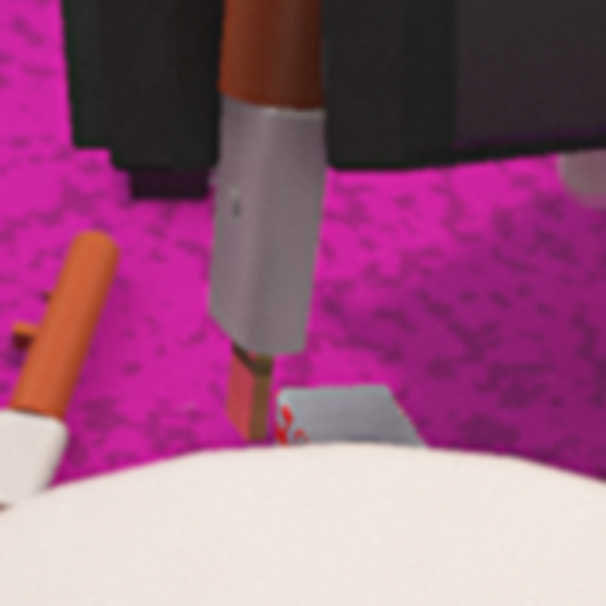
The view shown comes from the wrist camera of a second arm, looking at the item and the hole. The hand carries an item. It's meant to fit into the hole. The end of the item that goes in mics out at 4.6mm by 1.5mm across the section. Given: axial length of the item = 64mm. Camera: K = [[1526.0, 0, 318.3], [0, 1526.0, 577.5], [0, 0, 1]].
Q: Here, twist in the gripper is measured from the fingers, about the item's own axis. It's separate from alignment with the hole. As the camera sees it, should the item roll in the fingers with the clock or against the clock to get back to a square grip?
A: against the clock
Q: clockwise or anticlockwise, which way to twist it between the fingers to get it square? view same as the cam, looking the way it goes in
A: anticlockwise
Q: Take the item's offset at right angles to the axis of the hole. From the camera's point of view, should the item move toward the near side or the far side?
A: Toward the far side.
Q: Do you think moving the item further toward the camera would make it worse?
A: Yes
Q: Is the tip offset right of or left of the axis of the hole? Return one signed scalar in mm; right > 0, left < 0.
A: -9.3
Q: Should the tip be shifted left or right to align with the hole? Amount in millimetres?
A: Right, 9.3 mm
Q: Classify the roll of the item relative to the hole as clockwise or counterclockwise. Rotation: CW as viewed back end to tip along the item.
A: Counterclockwise
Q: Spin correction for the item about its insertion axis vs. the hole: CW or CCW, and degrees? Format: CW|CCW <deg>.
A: CW 12
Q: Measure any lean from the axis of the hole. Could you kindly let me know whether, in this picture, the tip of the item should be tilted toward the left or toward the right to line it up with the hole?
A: The tip should be tilted toward the right.
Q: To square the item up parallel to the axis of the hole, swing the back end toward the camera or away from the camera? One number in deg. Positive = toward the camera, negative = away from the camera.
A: -2
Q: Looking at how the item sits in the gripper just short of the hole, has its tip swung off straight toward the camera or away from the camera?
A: Its tip has swung 2° away from the camera.
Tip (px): [245, 428]
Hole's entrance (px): [368, 451]
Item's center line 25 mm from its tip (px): [280, 83]
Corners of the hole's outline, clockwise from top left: [347, 438], [374, 436], [390, 464], [363, 466]
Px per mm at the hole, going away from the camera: 5.3
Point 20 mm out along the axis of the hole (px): [381, 187]
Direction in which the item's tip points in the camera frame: [-0.12, 0.85, 0.51]
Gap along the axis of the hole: 2.5 mm
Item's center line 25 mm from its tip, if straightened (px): [247, 77]
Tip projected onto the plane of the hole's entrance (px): [245, 459]
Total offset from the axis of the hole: 9.5 mm
